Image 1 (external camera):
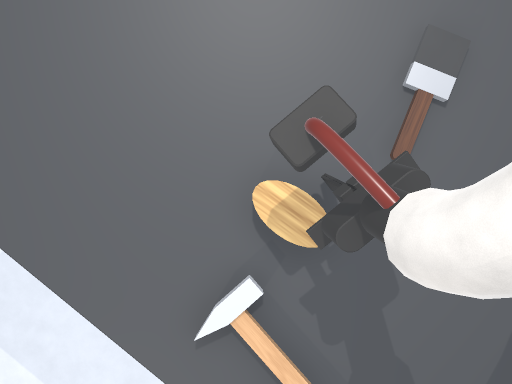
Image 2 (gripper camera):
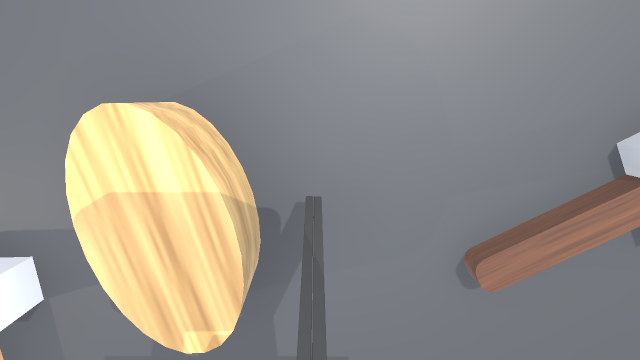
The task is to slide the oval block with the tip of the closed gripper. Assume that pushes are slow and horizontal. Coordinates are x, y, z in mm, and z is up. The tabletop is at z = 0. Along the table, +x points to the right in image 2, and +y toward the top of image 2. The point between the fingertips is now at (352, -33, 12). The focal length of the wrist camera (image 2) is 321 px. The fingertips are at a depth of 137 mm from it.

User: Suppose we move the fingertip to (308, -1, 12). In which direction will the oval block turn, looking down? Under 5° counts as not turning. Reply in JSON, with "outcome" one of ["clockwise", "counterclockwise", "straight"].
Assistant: {"outcome": "counterclockwise"}

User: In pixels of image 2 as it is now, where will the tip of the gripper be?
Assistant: (202, 140)

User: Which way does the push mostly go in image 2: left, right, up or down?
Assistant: left
